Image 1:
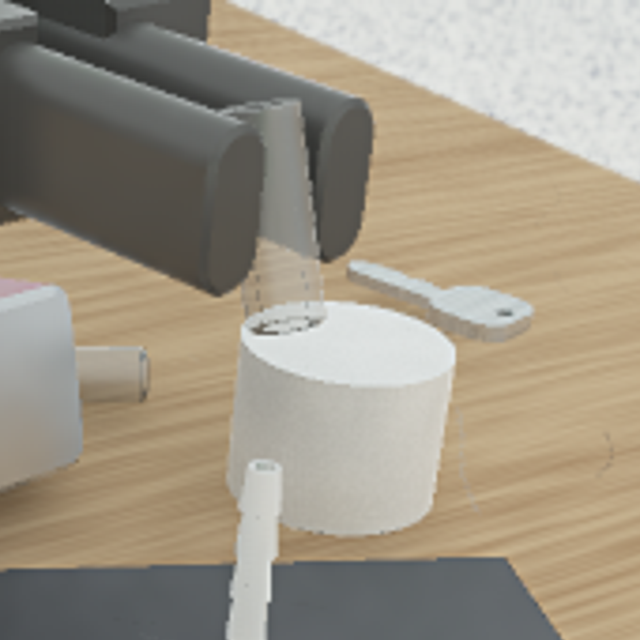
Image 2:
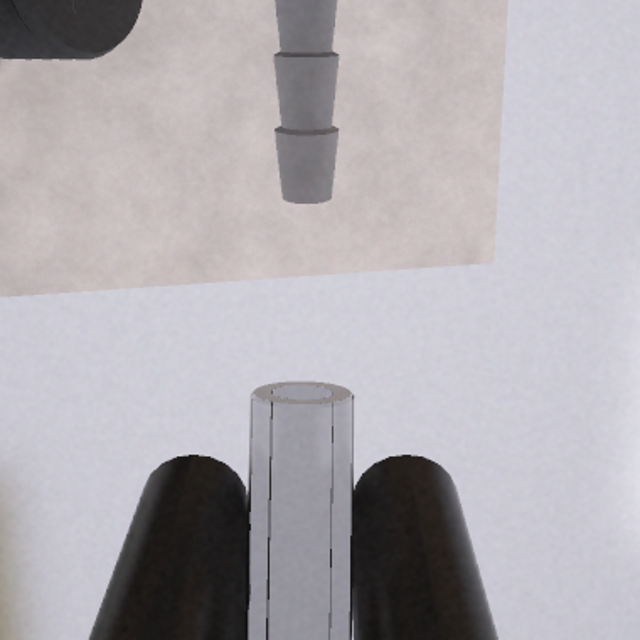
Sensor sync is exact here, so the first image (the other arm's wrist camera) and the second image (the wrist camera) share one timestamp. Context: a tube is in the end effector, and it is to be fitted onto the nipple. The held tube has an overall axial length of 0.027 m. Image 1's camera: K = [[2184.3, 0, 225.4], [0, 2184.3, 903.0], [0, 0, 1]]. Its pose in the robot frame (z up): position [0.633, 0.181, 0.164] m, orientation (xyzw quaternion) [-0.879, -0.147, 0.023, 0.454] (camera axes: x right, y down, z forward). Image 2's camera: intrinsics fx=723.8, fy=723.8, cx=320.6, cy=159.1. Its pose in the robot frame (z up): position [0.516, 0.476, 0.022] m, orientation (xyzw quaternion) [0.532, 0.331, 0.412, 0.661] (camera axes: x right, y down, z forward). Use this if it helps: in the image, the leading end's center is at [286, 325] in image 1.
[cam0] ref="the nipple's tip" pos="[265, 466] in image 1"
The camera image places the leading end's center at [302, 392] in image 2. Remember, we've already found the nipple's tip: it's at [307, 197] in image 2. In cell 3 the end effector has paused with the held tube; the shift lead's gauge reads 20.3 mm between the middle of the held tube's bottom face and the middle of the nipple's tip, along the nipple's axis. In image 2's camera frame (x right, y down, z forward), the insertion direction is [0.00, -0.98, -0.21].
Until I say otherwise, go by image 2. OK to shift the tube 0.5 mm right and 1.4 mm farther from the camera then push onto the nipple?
Not yet. That move goes the wrong way. Tilt the tube's back end 17° farther from the camera, pivoting on its leading end. Shift the tube 0.5 mm right and 1.4 mm closer to the camera. Then push it straight on.
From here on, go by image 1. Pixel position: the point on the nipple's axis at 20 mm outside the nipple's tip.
[281, 323]
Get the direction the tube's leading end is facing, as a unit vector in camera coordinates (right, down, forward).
[0.14, 0.90, 0.42]
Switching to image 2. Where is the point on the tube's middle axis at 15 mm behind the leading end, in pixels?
[299, 550]
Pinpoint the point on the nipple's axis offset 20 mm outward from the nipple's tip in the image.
[307, 396]
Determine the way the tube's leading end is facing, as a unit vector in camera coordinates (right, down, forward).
[0.02, -1.00, 0.09]
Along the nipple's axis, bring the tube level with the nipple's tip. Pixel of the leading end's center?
[301, 193]
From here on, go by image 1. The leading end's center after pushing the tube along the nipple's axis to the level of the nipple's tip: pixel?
[270, 471]
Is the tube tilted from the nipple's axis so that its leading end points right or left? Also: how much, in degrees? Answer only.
14° right
